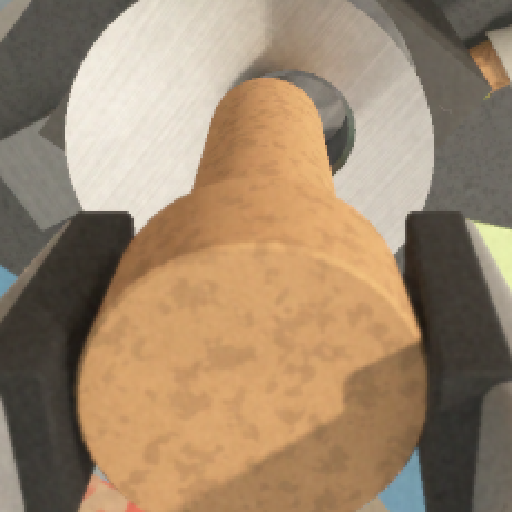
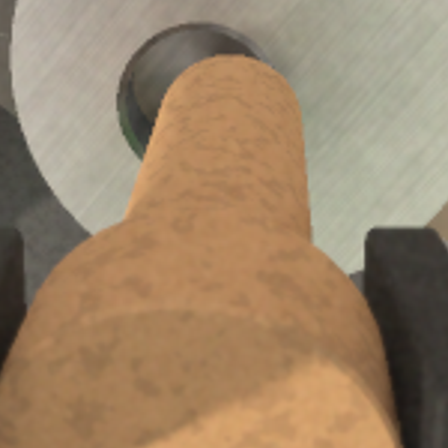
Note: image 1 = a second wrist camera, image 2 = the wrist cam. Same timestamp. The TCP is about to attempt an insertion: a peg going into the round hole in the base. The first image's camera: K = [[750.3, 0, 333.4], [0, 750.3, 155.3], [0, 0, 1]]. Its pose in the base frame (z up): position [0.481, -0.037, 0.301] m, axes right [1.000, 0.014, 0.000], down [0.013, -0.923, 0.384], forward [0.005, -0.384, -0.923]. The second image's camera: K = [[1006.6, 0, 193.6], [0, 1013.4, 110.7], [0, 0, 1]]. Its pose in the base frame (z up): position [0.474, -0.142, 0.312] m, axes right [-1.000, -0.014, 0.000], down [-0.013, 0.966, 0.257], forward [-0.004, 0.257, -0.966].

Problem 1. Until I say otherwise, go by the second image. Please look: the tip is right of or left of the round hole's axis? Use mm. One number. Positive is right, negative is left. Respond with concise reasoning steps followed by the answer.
Tip at (230, 124), round hole at (199, 104)
Gap along the axis ≈ 5.5 mm
Pushed straight in, it lands at (229, 115)
Its miss has a component of 30.1 px right
Scale that way ≈ 5.68 px/mm
Offset = 30.1 / 5.68 = 5.3 mm
Final answer: 5.3
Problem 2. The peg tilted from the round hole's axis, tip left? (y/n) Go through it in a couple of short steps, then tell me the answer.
Tip at (230, 124)
50 mm back along its center line: (214, 256)
If it were straight, that would be at (244, 234)
The difference has a component of 29.8 px left
At about 8.1 px/mm, that's 29.8 / 8.1 = 3.7 mm
Its tail end leans asin(3.7 / 50) = 4° that way, so its tip points right
Final answer: no
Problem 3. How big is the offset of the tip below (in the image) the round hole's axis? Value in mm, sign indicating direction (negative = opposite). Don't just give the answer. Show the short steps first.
Tip at (230, 124), round hole at (199, 104)
Gap along the axis ≈ 5.5 mm
Pushed straight in, it lands at (229, 115)
Its miss has a component of 11.3 px down in the image
Scale that way ≈ 5.53 px/mm
Offset = 11.3 / 5.53 = 2.0 mm
Final answer: 2.0
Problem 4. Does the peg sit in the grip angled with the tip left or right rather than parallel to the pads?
right
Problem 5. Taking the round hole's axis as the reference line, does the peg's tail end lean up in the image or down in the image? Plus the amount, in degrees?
down, 3°
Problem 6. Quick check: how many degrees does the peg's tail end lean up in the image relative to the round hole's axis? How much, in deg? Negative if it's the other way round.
-3
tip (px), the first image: (266, 131)
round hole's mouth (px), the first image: (292, 131)
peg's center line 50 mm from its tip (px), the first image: (263, 225)
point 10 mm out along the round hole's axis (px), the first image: (289, 148)
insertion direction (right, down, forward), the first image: [0.00, -0.38, 0.92]
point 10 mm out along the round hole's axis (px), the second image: (199, 119)
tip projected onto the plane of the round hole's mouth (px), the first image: (268, 123)
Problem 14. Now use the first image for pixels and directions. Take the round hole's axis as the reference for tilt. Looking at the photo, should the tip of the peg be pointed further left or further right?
It should be pointed further right.
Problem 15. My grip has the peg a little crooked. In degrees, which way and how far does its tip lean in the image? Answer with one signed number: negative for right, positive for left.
3°
